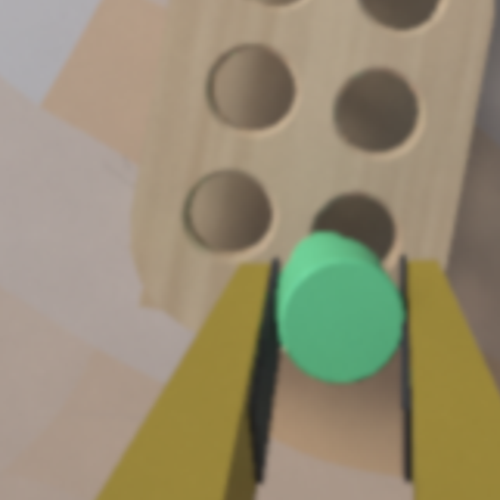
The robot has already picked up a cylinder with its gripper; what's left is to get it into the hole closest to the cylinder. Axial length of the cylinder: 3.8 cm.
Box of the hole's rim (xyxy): [313, 196, 397, 279]
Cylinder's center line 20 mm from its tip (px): x=332, y=292
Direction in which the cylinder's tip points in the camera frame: [-0.15, -0.02, 0.99]
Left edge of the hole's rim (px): x=313, y=238
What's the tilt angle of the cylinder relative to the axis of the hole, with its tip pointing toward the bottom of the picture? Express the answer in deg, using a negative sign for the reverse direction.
1
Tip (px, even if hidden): x=323, y=266
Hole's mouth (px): x=355, y=238
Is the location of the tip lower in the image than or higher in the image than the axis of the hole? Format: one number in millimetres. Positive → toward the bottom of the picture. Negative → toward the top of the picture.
4
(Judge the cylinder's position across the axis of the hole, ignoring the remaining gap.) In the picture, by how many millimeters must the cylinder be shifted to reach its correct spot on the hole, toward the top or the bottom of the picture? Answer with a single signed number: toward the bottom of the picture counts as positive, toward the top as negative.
-4 mm
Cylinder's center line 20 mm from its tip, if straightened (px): x=322, y=294
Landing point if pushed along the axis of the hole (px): x=324, y=261
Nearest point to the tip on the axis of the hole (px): x=356, y=242
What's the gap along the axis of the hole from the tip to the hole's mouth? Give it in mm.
Unclear from nearly end-on: about 0 to 14 mm. A look from the side would help.
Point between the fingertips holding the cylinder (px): x=341, y=290
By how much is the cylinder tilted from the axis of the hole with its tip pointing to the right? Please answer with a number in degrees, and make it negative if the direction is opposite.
-5
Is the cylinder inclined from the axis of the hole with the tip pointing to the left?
Yes
